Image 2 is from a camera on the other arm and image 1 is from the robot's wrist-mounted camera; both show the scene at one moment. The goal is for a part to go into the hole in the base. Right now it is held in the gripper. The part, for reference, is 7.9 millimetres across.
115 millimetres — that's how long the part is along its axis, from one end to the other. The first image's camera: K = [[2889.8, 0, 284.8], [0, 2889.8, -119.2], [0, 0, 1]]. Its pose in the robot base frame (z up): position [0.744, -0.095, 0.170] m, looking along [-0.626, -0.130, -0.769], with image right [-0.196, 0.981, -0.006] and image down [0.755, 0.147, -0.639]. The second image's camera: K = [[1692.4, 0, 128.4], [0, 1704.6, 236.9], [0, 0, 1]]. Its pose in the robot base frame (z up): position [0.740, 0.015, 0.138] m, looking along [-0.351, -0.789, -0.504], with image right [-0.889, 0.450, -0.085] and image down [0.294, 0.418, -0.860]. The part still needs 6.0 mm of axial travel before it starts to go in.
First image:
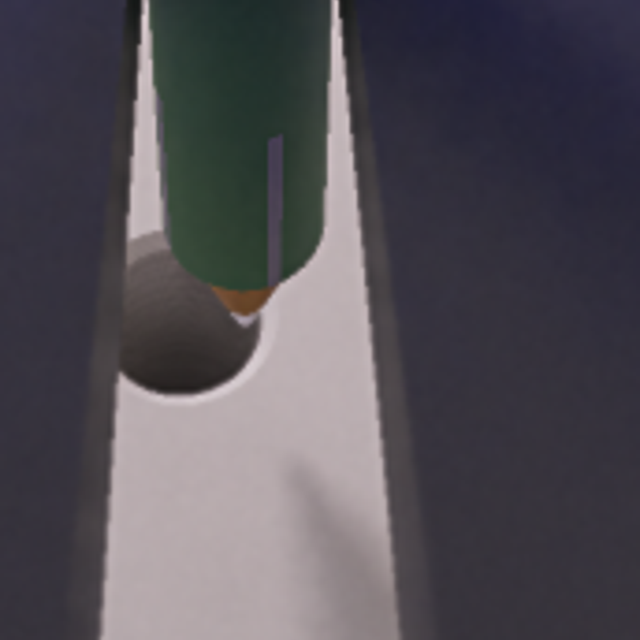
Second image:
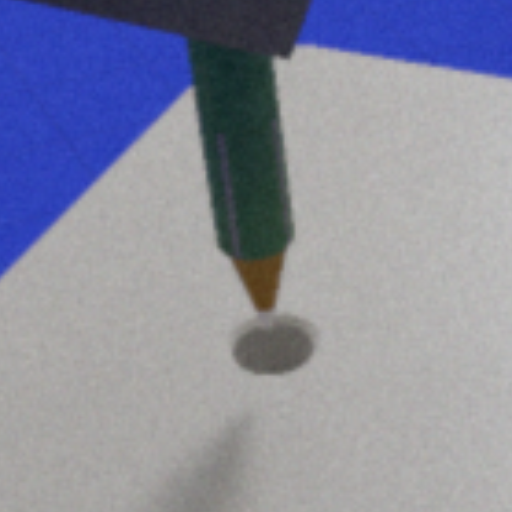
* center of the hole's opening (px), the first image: (180, 314)
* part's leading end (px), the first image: (245, 318)
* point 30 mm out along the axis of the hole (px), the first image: (178, 19)
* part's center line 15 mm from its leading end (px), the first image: (243, 180)
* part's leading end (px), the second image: (267, 326)
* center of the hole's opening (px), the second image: (272, 343)
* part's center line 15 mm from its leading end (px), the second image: (251, 206)
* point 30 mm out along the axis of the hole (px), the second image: (246, 103)
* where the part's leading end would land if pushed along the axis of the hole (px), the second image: (272, 371)
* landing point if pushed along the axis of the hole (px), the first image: (243, 368)
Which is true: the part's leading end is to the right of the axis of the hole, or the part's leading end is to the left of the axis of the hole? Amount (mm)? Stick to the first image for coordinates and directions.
3.4 mm right
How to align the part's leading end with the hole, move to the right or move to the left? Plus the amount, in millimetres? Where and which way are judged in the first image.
3.4 mm left
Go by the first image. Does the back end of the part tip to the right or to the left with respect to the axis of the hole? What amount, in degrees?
1° left
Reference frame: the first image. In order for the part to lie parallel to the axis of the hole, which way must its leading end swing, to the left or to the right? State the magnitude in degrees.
1° left
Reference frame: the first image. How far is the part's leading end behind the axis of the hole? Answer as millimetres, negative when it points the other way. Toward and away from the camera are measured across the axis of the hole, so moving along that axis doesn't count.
-3.1
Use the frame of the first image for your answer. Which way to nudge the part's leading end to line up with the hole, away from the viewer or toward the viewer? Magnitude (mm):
3.1 mm away
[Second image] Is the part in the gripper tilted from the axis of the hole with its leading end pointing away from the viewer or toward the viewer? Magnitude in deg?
1° toward
